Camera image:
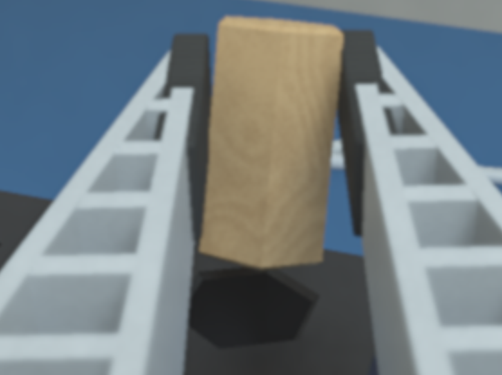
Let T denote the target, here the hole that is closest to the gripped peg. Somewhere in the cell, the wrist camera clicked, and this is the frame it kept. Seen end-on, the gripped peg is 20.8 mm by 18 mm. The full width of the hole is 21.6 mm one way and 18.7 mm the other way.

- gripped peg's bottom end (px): (260, 250)
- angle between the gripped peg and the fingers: 112°
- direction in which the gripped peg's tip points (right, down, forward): [-0.09, 0.99, 0.08]
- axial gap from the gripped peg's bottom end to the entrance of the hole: 9.5 mm
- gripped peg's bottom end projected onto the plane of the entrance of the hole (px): (259, 304)
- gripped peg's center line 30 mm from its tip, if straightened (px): (262, 66)
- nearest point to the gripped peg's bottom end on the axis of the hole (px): (246, 250)

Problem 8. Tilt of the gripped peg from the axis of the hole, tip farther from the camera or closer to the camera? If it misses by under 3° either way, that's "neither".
closer

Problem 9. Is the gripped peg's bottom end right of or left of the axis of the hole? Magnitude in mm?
right, 2.1 mm

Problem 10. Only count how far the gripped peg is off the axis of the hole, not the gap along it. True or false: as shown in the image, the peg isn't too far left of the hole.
True

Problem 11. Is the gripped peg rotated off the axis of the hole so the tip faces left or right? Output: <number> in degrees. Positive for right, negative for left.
-4

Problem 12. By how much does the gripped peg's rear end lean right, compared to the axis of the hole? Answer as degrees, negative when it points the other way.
+4

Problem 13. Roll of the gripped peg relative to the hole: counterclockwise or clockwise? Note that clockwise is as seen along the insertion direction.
counterclockwise

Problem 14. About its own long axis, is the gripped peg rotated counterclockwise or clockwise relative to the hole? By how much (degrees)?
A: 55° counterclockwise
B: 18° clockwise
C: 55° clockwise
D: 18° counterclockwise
D
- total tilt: 15°
